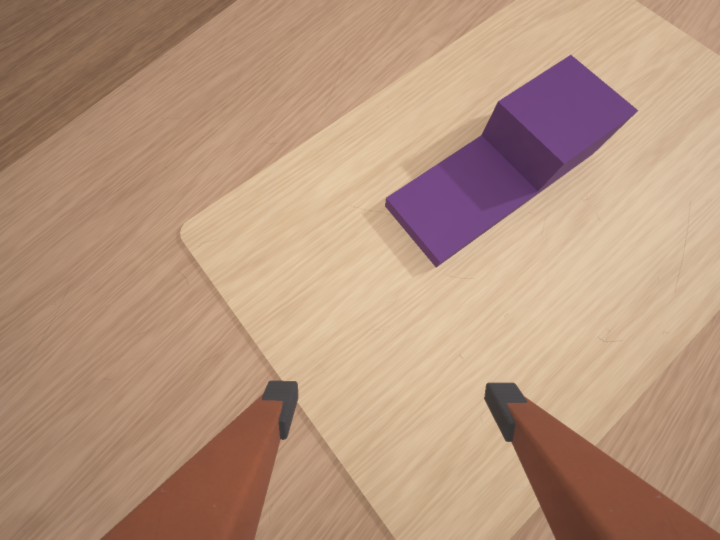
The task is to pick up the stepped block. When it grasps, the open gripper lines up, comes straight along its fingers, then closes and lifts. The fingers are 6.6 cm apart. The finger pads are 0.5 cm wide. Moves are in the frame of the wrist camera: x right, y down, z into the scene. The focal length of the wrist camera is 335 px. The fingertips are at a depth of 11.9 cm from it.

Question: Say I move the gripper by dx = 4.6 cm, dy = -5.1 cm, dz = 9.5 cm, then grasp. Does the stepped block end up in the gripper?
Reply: No

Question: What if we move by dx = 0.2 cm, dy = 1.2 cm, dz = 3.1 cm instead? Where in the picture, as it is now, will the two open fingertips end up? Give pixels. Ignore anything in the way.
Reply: (315, 391) and (462, 392)
